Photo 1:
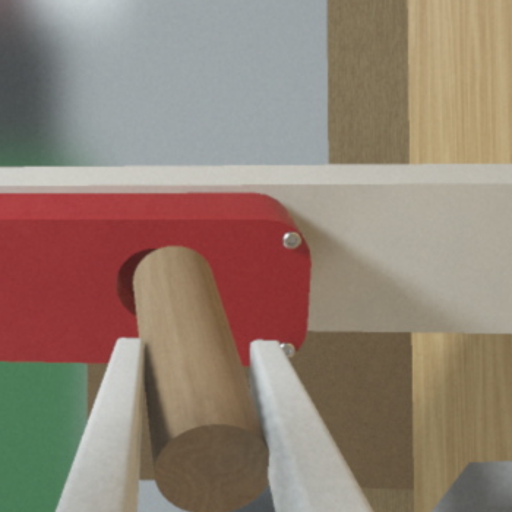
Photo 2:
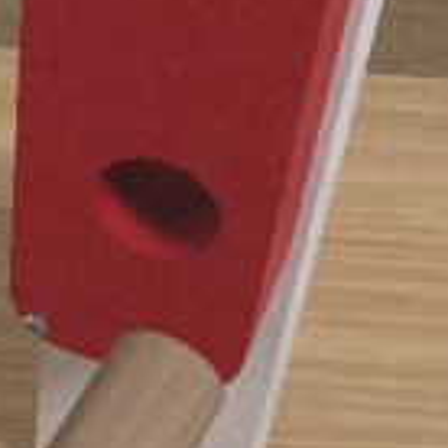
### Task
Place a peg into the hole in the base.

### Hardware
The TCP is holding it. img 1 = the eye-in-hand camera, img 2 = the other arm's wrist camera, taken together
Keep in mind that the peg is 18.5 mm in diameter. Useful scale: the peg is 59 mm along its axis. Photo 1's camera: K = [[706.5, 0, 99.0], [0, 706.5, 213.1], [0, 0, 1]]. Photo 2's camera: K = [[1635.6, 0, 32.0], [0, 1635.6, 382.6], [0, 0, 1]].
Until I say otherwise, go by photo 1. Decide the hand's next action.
Tilt the peg's back end 6° left and 8° to the near side, pivoting on its leading end. Shift the peg 4.5 mm left and 11.6 mm to the far side. Then guide it straight in.
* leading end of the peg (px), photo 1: (173, 281)
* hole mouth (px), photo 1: (154, 285)
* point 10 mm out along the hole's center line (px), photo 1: (154, 299)
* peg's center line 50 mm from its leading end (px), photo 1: (204, 429)
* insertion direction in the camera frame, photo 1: [0.09, -0.27, 0.96]
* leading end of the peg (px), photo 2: (168, 373)
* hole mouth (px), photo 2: (156, 210)
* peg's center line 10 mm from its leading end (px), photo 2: (137, 423)
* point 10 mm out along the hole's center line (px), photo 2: (135, 254)
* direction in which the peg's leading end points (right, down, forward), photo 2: [0.50, -0.73, 0.47]
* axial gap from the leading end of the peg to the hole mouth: 26.3 mm
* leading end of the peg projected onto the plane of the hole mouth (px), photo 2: (221, 252)
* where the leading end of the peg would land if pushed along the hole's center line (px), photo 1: (172, 245)

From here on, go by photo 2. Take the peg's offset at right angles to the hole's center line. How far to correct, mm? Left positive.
12.1 mm
